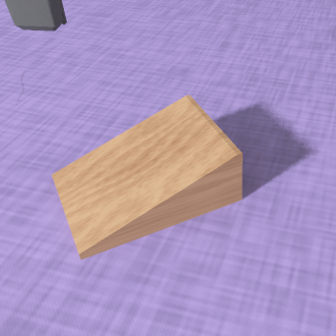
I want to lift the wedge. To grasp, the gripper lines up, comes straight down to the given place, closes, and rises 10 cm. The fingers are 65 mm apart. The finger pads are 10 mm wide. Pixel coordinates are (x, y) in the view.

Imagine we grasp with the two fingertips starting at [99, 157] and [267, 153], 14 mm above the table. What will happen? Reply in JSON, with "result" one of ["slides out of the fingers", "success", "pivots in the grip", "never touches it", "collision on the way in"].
{"result": "slides out of the fingers"}
